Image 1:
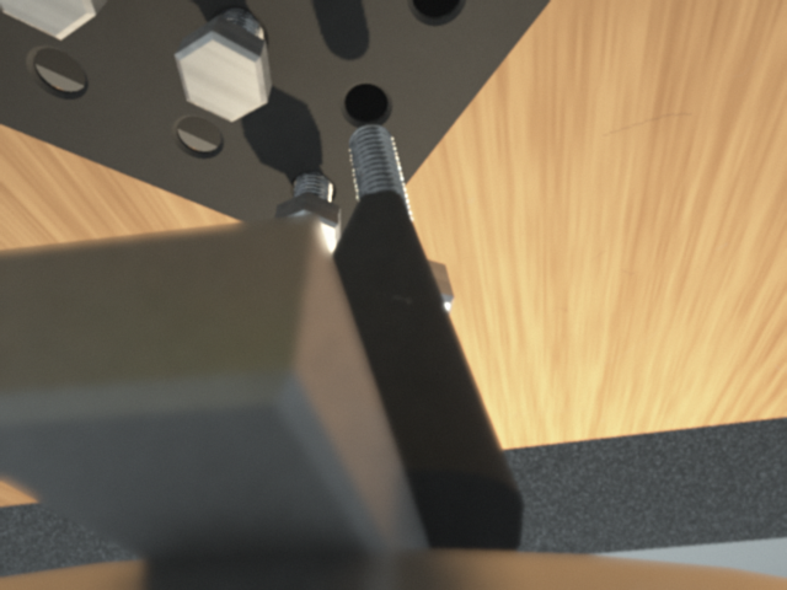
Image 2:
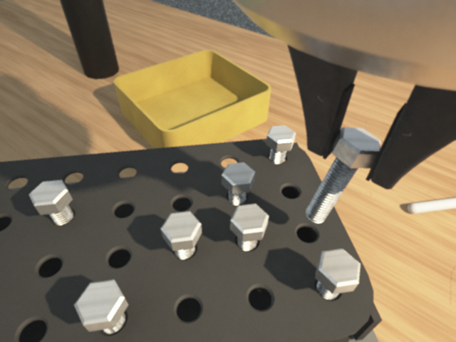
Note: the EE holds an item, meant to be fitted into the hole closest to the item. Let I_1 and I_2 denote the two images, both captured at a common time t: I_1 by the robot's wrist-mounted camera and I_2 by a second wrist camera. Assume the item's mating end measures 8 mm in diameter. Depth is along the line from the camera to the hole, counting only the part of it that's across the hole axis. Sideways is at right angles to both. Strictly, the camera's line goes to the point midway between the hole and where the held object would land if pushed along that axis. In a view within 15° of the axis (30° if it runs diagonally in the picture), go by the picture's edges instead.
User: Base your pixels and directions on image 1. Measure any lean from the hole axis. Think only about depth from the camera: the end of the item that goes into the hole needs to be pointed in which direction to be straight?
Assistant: Away from the camera

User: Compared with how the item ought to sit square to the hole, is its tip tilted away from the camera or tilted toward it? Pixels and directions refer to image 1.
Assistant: Toward it

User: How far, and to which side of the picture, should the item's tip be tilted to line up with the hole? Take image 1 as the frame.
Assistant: 8° to the right

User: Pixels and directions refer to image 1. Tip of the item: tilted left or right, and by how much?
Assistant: Left by 8°

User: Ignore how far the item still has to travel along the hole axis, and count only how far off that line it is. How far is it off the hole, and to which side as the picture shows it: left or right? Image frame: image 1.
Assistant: 0.8 mm to the right

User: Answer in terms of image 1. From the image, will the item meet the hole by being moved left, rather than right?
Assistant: Yes
